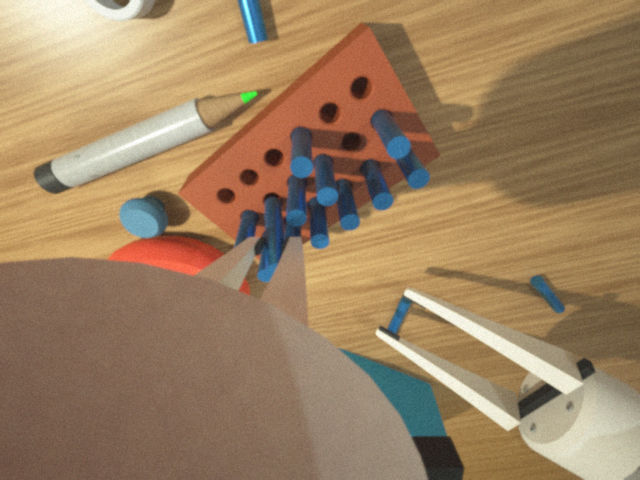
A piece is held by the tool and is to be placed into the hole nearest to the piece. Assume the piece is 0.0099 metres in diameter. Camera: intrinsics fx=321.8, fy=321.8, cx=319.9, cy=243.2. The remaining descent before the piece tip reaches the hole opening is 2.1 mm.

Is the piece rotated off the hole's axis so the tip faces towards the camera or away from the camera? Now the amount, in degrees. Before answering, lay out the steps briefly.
Tip at (273, 204)
50 mm back along its center line: (276, 264)
If it were straight, that would be at (266, 260)
The difference has a component of 3.3 px away from the camera
At about 1.58 px/mm, that's 3.3 / 1.58 = 2.1 mm
Its rear end leans asin(2.1 / 50) = 2° that way, so its tip points towards the camera
=> towards, 2°
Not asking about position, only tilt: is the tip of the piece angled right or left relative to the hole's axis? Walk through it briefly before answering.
Tip at (273, 204)
50 mm back along its center line: (276, 264)
If it were straight, that would be at (266, 260)
The difference has a component of 10.6 px right
At about 2.13 px/mm, that's 10.6 / 2.13 = 5.0 mm
Its rear end leans asin(5.0 / 50) = 6° that way, so its tip points left
=> left
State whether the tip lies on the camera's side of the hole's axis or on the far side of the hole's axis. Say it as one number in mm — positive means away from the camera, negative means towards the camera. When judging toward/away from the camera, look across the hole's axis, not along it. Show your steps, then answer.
Tip at (273, 204), hole at (272, 200)
Gap along the axis ≈ 2.1 mm
Pushed straight in, it lands at (273, 202)
Its miss has a component of 1.3 px away from the camera
Scale that way ≈ 1.44 px/mm
Offset = 1.3 / 1.44 = 0.9 mm
=> 0.9
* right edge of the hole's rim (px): (281, 202)
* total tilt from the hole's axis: 6°
